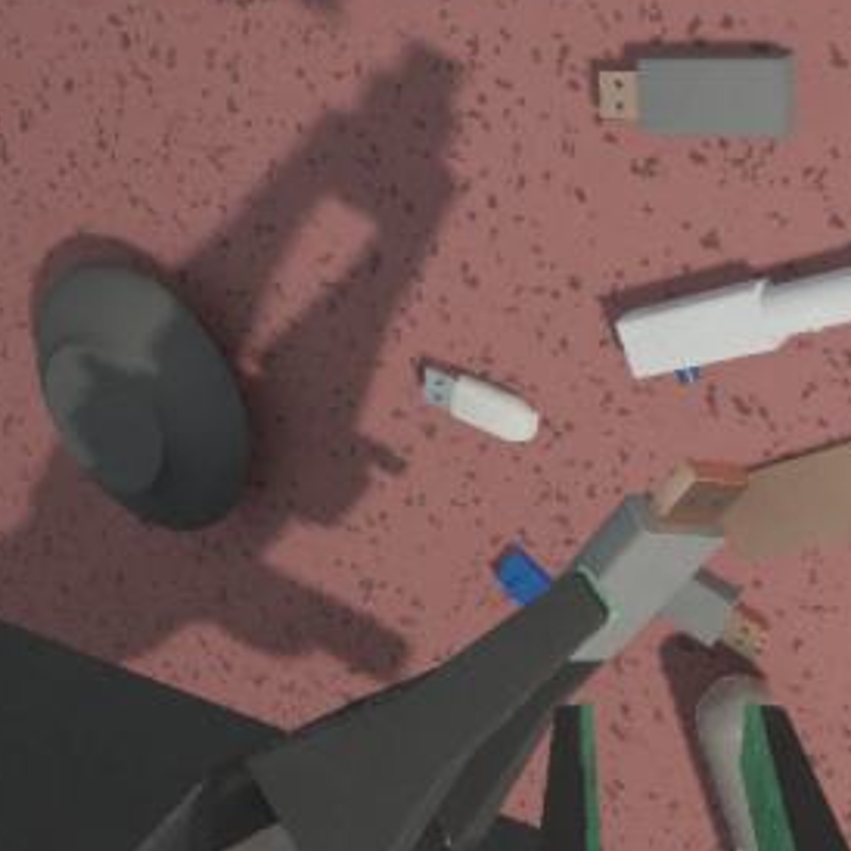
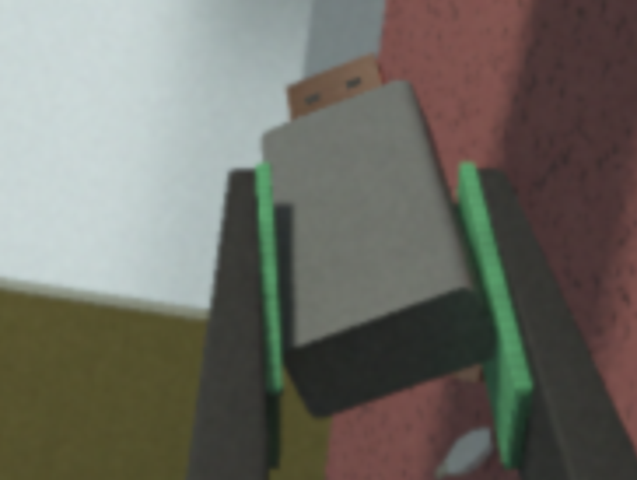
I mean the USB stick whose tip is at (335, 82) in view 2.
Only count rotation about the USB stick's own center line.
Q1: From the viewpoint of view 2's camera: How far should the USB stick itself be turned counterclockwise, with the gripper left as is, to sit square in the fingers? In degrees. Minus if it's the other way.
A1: -23.3
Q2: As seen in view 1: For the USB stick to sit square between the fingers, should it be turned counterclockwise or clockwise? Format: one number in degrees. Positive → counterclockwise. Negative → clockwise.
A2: 23.3
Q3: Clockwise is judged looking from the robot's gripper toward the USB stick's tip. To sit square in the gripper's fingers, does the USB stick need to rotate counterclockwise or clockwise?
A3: Clockwise
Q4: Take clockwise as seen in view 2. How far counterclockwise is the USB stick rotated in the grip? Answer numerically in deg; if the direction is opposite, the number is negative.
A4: 23.3
